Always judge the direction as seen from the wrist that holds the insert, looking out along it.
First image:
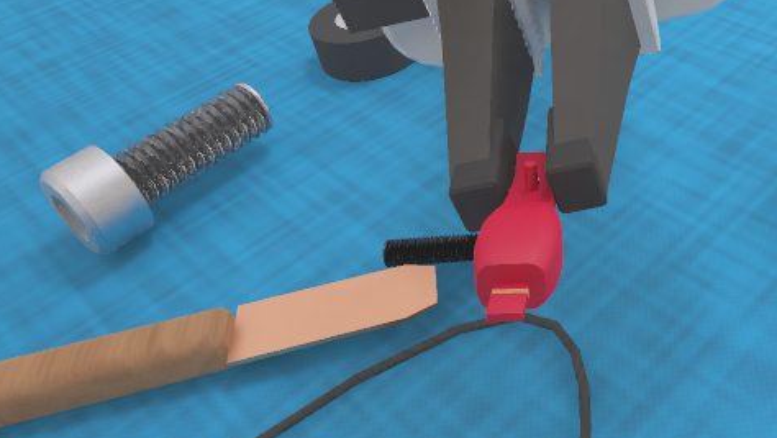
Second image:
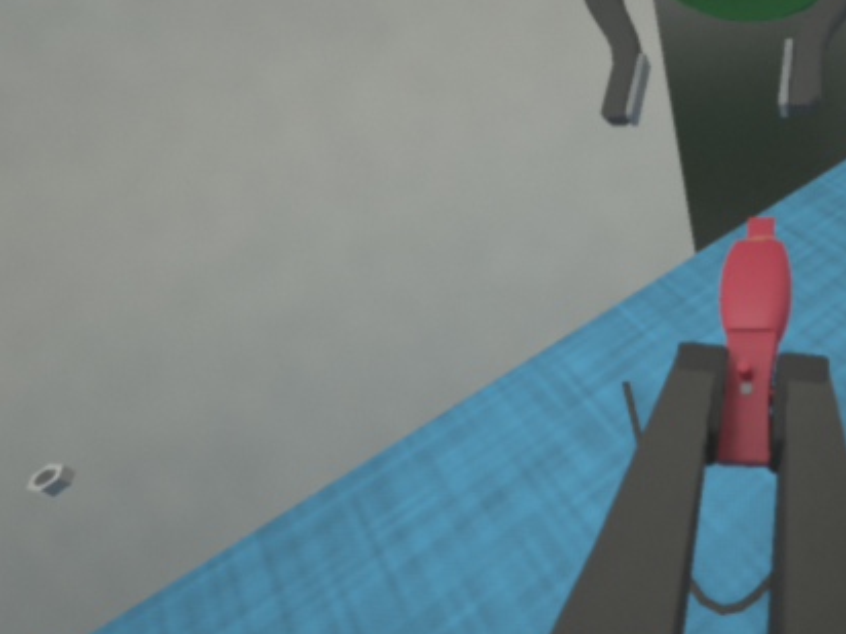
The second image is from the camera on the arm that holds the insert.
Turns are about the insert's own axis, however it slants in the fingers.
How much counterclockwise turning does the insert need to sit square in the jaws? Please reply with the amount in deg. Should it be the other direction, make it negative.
-11
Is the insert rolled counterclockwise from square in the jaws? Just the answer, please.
Yes
